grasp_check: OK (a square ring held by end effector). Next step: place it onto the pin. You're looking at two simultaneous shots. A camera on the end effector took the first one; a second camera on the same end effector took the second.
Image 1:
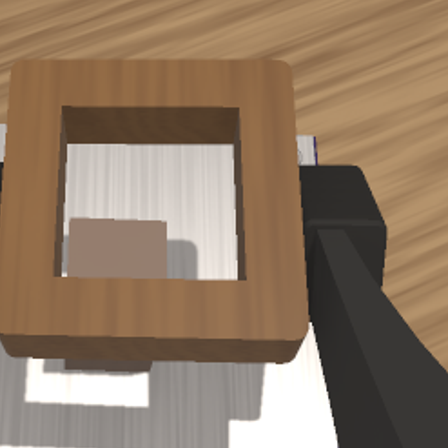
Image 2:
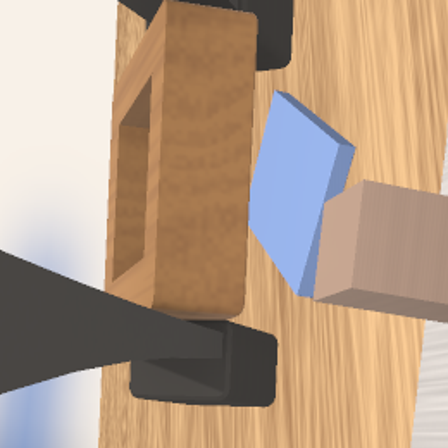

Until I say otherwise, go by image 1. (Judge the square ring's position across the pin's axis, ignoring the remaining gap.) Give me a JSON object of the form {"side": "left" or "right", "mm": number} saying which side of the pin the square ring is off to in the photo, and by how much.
{"side": "right", "mm": 3}
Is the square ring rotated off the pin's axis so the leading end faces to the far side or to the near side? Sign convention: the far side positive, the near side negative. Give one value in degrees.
1
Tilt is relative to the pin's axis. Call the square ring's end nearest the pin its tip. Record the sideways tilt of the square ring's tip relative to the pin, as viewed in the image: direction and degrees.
Right, 4°
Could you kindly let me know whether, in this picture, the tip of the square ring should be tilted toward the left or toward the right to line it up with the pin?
The tip should be tilted toward the left.
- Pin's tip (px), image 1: [117, 265]
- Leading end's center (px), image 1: [149, 222]
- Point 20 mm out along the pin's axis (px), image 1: [124, 216]
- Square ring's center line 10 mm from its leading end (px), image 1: [149, 193]
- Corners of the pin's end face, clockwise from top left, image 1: [69, 217], [166, 221], [167, 316], [65, 312]
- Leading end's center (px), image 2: [211, 195]
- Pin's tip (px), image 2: [337, 243]
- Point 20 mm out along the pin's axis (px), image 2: [202, 219]
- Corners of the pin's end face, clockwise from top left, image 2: [324, 202], [364, 179], [351, 287], [312, 301]
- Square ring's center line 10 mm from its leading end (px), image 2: [140, 187]
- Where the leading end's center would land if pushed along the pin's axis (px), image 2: [341, 219]
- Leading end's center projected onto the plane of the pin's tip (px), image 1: [139, 269]
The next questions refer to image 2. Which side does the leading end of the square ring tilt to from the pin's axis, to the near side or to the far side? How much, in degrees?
1° to the far side
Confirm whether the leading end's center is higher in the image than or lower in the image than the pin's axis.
Higher
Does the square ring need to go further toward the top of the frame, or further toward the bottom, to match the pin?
Further toward the bottom
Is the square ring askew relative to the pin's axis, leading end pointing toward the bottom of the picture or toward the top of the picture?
Up
